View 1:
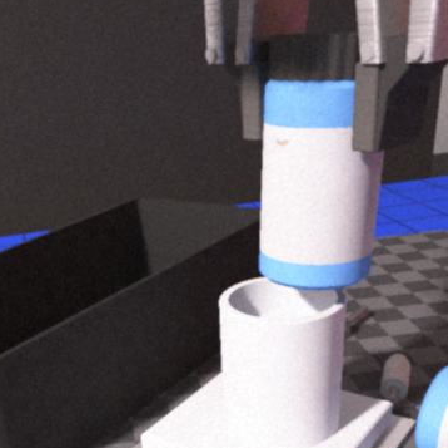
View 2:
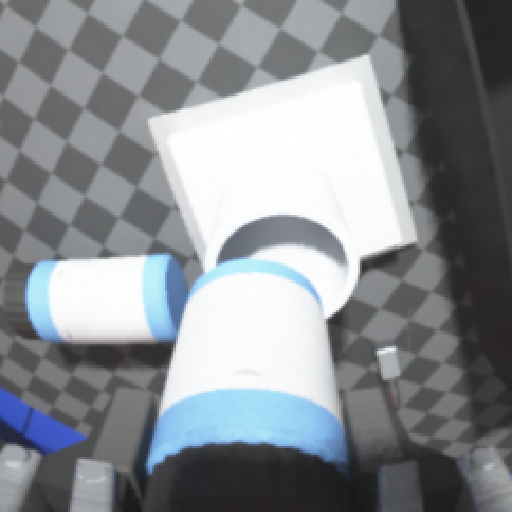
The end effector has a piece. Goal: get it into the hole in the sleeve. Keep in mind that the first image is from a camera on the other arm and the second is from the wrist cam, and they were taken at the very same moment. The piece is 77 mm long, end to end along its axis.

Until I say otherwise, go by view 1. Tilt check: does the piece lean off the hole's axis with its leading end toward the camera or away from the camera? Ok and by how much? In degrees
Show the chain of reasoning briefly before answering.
If it were straight, the piece would be seen about 70° from end-on
It's seen about 72° from end-on
Its rear end leans 72 - 70 = 2° away from the camera, so its leading end points toward the camera
So: toward, 2 deg
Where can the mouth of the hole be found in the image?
[282, 297]
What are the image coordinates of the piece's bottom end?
[313, 273]
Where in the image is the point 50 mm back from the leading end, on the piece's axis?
[324, 126]
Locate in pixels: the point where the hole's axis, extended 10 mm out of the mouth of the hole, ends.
[282, 271]
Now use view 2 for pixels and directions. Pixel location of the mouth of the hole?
[282, 272]
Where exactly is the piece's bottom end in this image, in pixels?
[255, 309]
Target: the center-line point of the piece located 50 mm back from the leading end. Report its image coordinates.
[250, 438]
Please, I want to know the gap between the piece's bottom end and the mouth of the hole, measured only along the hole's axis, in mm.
9.0 mm
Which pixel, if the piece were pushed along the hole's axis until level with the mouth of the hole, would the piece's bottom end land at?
[255, 293]
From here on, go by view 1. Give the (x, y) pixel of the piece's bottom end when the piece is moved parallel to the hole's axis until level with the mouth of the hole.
[312, 296]
